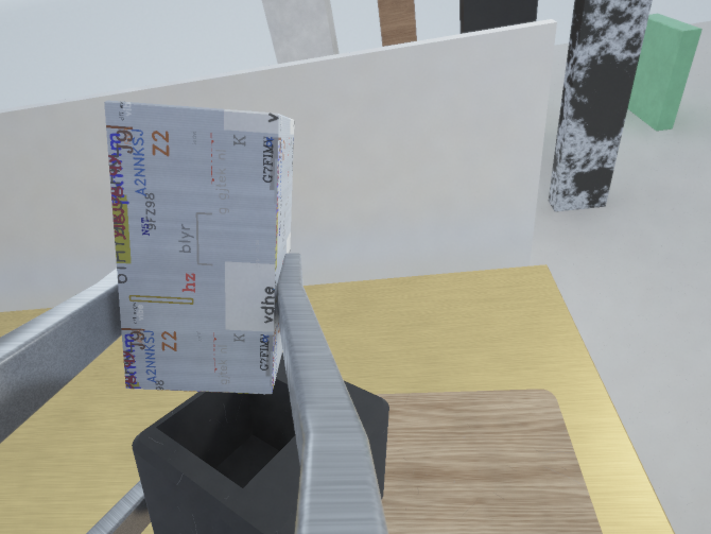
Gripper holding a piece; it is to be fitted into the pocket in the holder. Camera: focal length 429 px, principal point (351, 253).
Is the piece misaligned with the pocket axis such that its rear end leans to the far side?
Yes
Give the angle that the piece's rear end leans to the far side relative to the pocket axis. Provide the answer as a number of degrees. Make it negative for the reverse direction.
7.0
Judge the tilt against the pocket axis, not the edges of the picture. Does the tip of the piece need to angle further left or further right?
Further right
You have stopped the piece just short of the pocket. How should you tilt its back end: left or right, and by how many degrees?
Left, 5.6°
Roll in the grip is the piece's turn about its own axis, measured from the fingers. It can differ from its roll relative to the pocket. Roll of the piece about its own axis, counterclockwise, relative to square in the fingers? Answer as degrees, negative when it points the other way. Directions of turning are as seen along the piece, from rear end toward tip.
0.2
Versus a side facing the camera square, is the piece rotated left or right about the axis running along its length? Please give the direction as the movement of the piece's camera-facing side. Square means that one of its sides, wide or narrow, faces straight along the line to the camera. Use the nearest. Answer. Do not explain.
Left
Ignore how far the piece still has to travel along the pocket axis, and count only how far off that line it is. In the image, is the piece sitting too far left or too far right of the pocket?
Left
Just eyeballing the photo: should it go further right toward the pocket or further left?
It should go further right.
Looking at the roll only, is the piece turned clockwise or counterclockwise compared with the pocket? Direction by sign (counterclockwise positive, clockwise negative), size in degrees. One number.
34.8
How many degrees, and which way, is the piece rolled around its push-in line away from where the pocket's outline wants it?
34.8° counterclockwise.
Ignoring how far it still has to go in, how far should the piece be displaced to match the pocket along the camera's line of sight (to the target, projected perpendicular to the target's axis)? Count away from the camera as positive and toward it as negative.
+1 mm
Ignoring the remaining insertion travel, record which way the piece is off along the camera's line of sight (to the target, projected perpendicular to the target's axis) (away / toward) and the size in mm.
Toward, 1 mm
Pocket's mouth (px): (244, 415)
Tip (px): (218, 356)
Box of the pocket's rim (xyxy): [155, 363, 326, 488]
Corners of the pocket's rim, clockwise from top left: (155, 427), (245, 363), (326, 403), (242, 488)
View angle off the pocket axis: 47.0°
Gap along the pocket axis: 27 mm
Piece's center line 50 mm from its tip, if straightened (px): (198, 203)
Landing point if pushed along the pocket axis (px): (226, 421)
